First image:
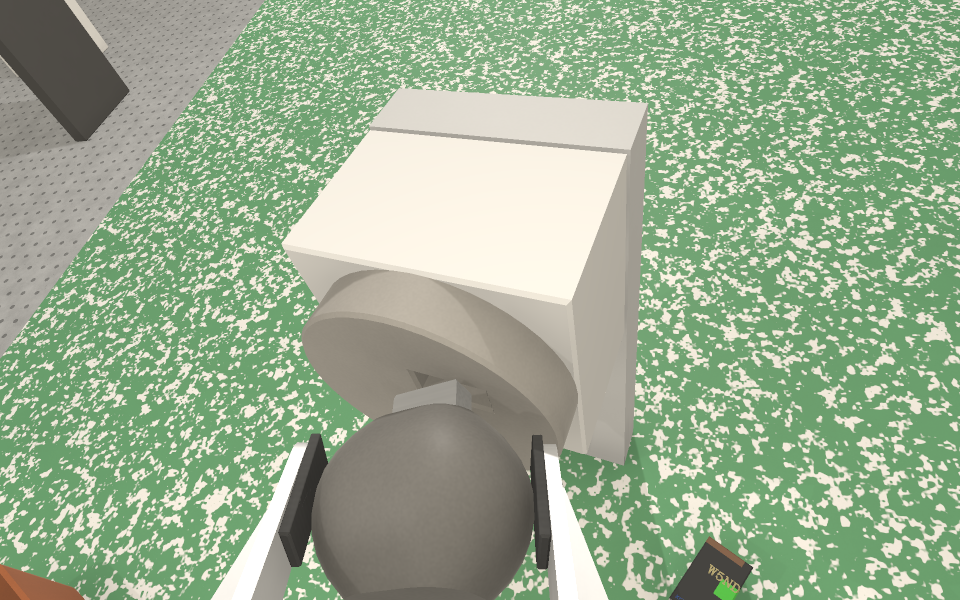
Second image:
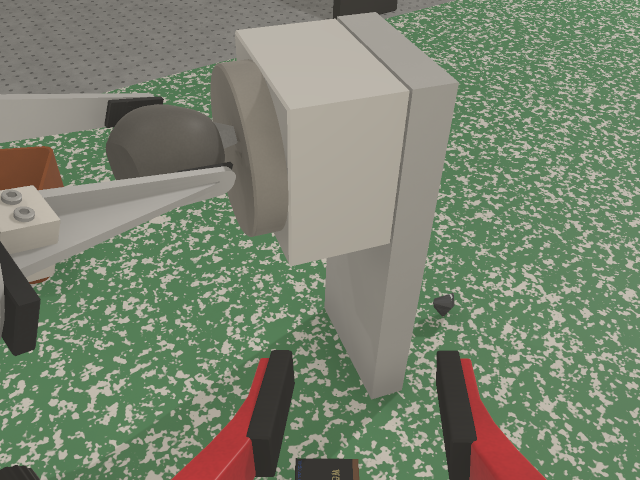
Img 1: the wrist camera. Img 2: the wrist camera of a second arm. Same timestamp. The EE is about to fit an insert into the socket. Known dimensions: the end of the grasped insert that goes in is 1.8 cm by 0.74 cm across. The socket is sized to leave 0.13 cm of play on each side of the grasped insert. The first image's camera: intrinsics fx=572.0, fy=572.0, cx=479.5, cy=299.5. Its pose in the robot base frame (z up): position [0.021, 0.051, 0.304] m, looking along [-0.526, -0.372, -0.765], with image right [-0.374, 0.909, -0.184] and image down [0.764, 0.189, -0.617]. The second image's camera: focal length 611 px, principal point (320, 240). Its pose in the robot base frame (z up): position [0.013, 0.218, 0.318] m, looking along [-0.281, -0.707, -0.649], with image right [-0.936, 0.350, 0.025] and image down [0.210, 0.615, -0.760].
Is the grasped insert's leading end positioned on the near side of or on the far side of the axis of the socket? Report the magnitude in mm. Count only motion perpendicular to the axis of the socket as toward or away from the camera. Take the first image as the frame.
near side, 3 mm
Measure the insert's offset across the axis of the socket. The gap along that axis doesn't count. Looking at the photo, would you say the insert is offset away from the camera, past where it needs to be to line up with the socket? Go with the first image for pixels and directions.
No
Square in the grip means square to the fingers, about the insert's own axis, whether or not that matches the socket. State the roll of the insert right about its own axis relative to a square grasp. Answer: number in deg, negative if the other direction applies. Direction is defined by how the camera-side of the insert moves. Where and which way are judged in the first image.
-27
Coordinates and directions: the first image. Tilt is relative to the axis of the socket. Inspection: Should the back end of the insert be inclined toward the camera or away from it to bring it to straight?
The back end should be inclined 10° away from the camera.
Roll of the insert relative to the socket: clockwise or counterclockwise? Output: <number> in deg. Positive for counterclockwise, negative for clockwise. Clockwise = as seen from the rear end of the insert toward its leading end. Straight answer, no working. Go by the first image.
17
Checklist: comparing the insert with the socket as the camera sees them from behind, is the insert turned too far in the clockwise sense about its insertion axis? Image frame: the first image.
No
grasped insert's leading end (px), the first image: (432, 393)
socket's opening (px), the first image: (450, 391)
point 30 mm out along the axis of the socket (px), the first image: (398, 502)
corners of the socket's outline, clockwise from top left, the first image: (410, 371), (483, 391), (490, 410), (420, 391)
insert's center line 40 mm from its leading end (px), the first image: (420, 565)
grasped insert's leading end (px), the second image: (224, 131)
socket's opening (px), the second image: (235, 141)
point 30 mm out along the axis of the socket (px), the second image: (164, 153)
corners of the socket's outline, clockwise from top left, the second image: (228, 119), (240, 143), (242, 163), (230, 139)
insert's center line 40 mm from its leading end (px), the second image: (140, 164)
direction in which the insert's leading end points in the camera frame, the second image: [0.74, -0.42, 0.53]
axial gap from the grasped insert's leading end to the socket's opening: 4 mm
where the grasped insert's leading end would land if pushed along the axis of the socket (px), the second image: (233, 130)
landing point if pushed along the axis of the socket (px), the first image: (439, 381)
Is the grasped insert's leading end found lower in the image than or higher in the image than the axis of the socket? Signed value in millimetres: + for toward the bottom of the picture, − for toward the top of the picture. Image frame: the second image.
-5
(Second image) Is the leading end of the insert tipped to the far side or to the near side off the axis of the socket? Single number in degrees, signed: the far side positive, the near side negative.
19
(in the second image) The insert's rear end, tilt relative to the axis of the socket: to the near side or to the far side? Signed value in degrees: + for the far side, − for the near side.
-19
